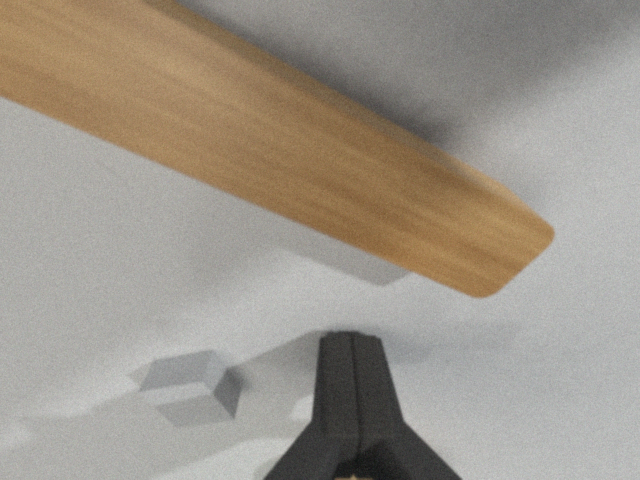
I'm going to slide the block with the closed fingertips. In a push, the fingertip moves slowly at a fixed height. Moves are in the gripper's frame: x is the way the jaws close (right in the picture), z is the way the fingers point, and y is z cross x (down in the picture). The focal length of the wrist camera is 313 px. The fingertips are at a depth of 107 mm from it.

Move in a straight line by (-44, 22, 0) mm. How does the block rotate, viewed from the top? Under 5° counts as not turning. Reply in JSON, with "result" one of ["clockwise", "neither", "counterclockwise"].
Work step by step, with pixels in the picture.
The push goes from (348, 359) to (228, 394).
In the picture, it goes mostly left.
The center of mass is at (194, 389). Projected to the push's height, it's at (196, 384).
The push's line passes below the center of mass.
Pushing left, below the center of mass, turns it clockwise.
Answer: {"result": "clockwise"}

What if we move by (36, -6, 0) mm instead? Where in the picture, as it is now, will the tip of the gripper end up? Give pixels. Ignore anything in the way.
(458, 348)
